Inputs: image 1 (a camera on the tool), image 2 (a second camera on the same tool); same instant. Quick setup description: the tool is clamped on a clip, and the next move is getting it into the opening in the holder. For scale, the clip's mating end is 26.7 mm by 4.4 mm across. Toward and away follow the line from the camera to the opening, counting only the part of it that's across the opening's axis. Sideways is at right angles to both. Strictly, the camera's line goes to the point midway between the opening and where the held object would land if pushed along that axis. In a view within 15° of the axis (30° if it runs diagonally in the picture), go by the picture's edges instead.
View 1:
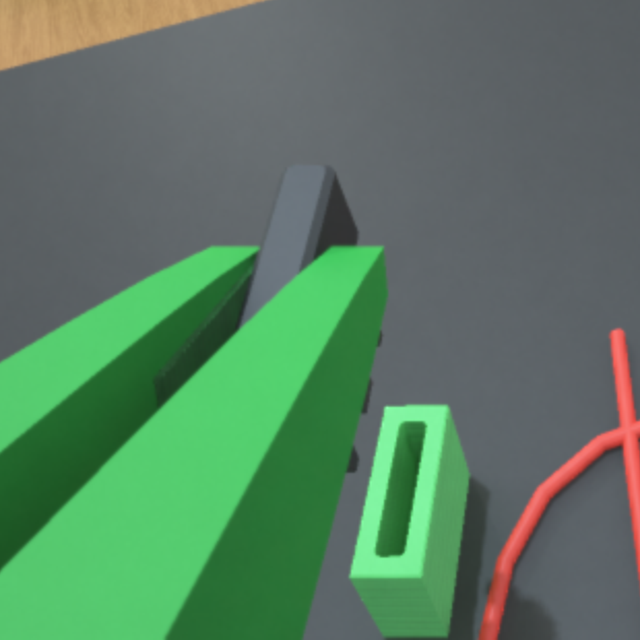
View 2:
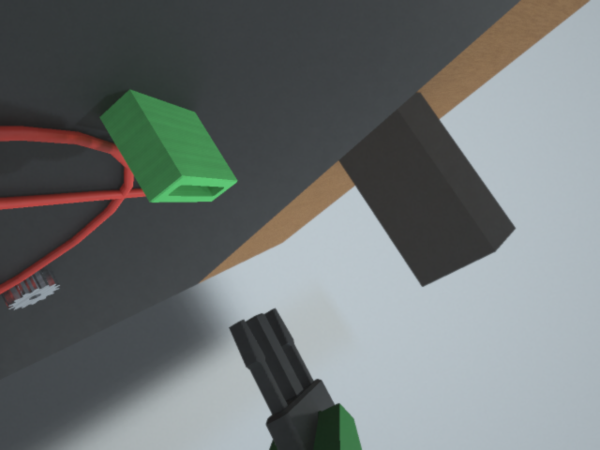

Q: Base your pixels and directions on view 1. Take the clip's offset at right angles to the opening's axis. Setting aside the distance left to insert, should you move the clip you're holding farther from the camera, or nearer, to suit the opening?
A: Farther

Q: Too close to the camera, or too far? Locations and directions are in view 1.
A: Too close.

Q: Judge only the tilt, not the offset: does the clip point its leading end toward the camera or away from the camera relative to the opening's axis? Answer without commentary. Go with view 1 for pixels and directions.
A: Away

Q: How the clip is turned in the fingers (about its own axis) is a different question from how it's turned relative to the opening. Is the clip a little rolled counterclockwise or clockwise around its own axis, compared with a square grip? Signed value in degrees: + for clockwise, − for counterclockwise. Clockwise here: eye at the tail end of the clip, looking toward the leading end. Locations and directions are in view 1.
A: 0

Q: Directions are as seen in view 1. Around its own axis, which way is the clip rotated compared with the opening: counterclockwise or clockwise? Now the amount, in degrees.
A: 0°
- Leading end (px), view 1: (356, 399)
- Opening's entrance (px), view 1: (401, 485)
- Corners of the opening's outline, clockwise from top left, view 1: (399, 421), (427, 420), (404, 556), (373, 557)
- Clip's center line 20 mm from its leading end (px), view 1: (326, 338)
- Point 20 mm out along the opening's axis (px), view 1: (380, 434)
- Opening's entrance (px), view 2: (198, 191)
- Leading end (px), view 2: (253, 316)
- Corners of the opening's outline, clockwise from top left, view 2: (166, 196), (180, 184), (225, 187), (213, 196)
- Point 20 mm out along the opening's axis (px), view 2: (230, 243)
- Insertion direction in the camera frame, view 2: [-0.53, -0.84, 0.12]
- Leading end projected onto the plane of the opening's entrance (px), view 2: (181, 195)
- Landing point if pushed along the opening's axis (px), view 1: (408, 519)

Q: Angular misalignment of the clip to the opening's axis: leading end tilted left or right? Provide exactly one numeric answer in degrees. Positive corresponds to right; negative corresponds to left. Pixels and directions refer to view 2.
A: 4
